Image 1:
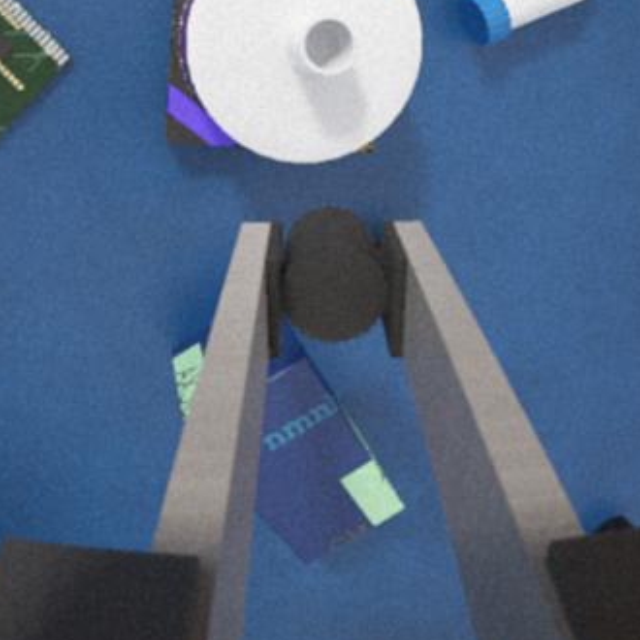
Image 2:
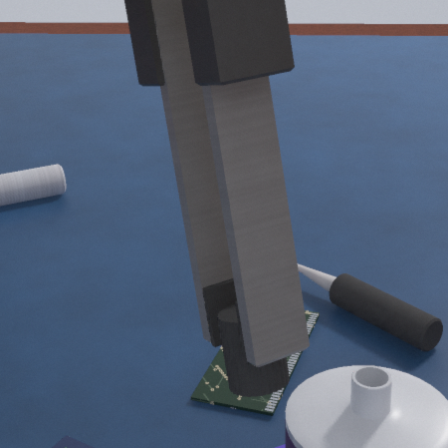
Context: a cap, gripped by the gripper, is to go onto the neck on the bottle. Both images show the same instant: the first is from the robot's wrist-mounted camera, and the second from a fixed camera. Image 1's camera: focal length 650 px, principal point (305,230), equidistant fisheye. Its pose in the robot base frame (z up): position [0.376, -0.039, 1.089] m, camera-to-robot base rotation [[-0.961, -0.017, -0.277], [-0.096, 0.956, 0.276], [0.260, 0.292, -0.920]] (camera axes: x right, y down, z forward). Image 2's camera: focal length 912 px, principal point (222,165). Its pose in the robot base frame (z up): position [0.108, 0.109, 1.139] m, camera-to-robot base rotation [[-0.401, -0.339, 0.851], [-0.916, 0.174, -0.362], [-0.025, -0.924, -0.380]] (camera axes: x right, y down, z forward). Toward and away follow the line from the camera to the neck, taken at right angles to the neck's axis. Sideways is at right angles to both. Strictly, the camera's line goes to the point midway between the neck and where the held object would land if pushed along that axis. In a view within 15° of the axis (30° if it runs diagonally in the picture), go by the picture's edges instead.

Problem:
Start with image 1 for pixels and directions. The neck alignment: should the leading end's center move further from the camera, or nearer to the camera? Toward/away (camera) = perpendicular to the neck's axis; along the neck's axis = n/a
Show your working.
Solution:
Image 1: leading end at (329,249), neck at (329,44)
Image 2: leading end at (259,383), neck at (371,376)
Let g be the gap along the axis, d the offset away from image 1's camera, and s the offset downward in image 1
s ≈ 39.1 mm
In image 1 it looks 3.4 mm out along the axis: 0.3 g + 0.85 d - 0.43 s = 3.4
In image 2 it looks -5.0 mm out along the axis: 0.82 g - 0.57 d - 0.08 s = -5.0
Solving: g = 11.4 mm, d = 19.7 mm
=> Nearer
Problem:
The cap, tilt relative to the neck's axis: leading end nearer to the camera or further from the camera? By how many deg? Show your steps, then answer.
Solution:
Leading end at (329,249)
20 mm back along its center line: (333,285)
If it were straight, that would be at (359,282)
The difference has a component of 20.2 px nearer to the camera
At about 4.68 px/mm, that's 20.2 / 4.68 = 4.3 mm
Its tail end leans asin(4.3 / 20) = 12° that way, so its leading end points further from the camera
=> Further, 12 degrees
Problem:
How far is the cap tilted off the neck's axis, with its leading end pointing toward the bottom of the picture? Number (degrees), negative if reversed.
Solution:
-8
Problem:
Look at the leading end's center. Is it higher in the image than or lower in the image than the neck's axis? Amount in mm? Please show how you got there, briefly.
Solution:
Leading end at (329,249), neck at (329,44)
Gap along the axis ≈ 11.7 mm
Pushed straight on, it lands at (314,233)
Its miss has a component of 172.0 px toward the bottom of the picture
Scale that way ≈ 4.4 px/mm
Offset = 172.0 / 4.4 = 39.1 mm
=> Lower, 39.1 mm
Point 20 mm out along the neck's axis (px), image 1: (359,47)
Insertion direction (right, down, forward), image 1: [-0.26, -0.29, 0.92]
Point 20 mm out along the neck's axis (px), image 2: (374,327)
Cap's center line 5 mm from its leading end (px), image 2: (257,369)
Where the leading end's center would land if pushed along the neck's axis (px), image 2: (259,413)
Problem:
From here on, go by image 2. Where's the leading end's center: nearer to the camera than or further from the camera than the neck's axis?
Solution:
Nearer
